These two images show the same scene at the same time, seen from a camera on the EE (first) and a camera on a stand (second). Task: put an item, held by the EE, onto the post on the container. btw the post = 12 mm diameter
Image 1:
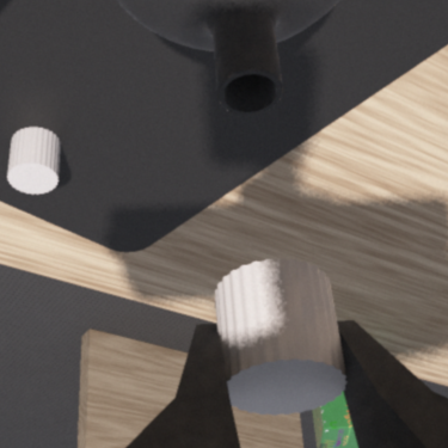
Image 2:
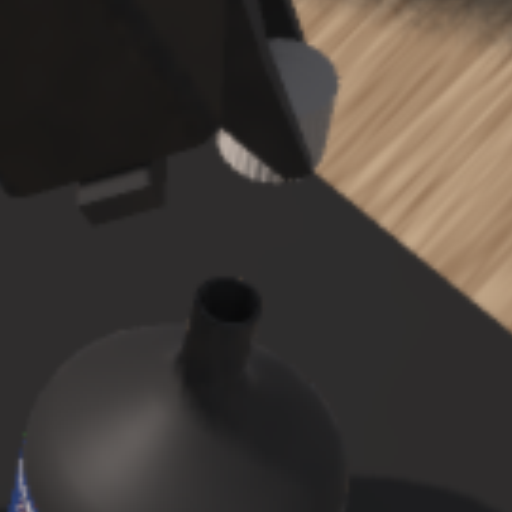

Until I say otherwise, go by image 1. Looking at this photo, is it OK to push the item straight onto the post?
No. Tilt the item's tail end 2.1° farther from the camera, pivoting on its leading end. Then slide it straight on.
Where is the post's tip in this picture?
[250, 93]
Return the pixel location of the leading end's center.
[272, 291]
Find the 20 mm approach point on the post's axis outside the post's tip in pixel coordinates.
[259, 179]
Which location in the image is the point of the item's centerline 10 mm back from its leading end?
[279, 348]
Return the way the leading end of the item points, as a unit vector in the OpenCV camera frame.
[-0.03, -0.80, 0.60]
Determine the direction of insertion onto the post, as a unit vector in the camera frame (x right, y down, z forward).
[-0.02, -0.83, 0.56]
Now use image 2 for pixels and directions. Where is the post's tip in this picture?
[229, 301]
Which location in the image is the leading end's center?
[271, 143]
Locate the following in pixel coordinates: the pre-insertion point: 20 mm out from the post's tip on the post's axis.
[248, 228]
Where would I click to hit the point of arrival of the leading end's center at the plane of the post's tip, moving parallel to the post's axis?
[229, 301]
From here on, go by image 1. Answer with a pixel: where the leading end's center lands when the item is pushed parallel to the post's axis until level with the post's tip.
[250, 93]
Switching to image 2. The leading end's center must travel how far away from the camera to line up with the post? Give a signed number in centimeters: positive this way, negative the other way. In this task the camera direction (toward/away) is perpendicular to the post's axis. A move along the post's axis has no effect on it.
-0.01
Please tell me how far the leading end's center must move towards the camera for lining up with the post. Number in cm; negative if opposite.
0.01
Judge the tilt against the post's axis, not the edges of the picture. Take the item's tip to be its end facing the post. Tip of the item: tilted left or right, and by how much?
Right by 2.3°
